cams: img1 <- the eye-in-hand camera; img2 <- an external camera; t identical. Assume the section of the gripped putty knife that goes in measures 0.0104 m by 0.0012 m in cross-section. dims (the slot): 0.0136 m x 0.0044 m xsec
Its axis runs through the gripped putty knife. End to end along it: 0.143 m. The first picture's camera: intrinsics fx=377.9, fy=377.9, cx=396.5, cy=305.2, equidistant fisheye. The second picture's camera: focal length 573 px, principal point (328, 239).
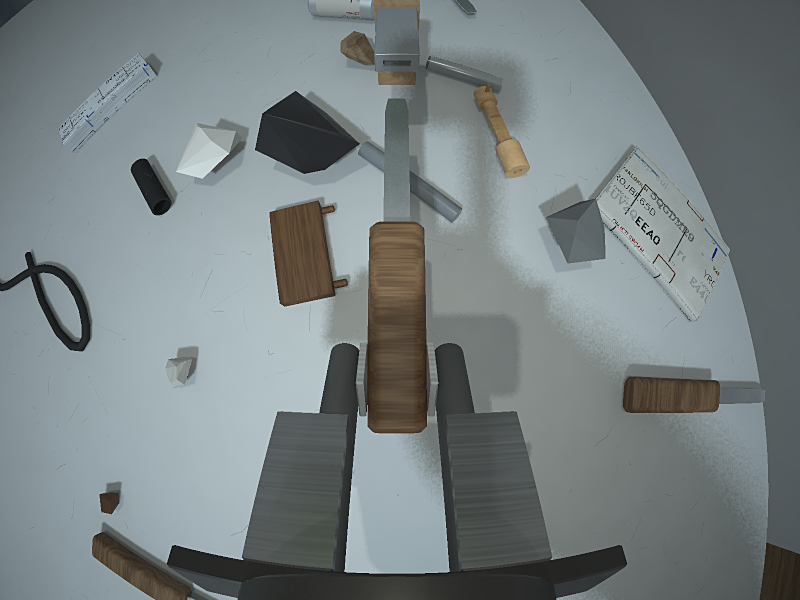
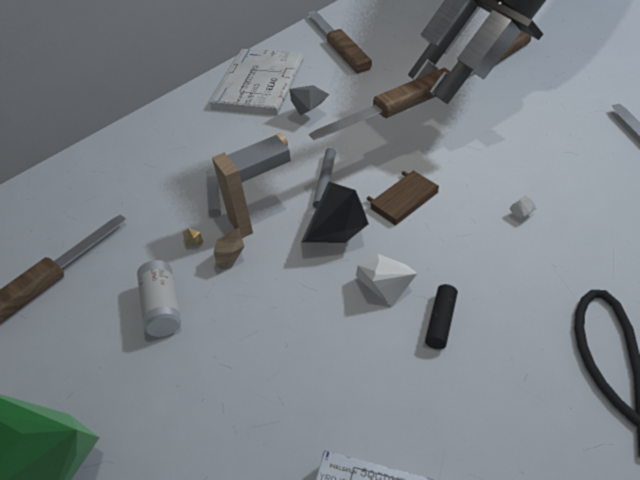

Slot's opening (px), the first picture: (396, 63)
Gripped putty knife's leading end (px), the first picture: (396, 98)
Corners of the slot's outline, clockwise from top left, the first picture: (383, 60), (410, 60), (410, 66), (383, 66)
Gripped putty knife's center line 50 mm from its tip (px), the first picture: (396, 190)
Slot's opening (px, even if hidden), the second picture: (283, 147)
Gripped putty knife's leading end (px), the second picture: (310, 137)
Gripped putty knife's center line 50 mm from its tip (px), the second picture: (362, 114)
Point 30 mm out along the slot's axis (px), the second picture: (316, 133)
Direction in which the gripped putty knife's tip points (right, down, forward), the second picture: [-0.85, 0.42, -0.31]
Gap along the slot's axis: 25 mm
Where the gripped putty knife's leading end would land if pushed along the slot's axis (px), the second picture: (283, 148)
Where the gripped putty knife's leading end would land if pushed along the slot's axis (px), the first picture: (396, 64)
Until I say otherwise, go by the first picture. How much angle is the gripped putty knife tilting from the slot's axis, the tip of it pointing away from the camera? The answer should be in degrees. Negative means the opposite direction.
0.0
